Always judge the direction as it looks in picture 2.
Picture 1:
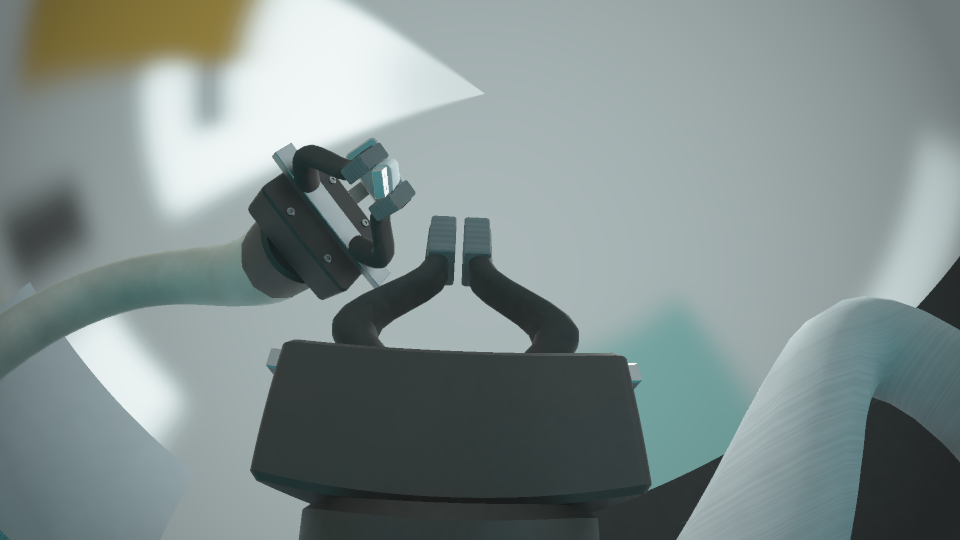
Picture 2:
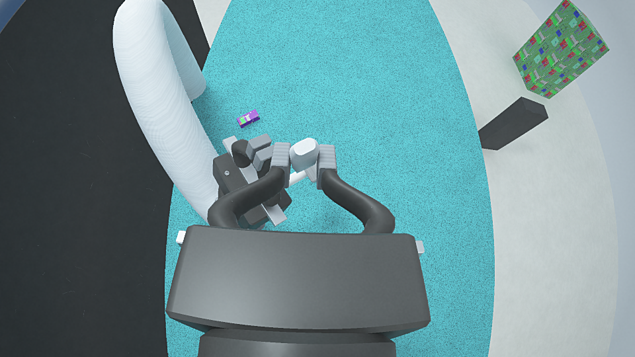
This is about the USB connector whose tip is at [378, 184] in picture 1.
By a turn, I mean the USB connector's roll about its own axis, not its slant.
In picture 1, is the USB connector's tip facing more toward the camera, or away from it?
Toward
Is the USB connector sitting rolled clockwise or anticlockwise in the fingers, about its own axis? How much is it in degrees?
Anticlockwise, 30°
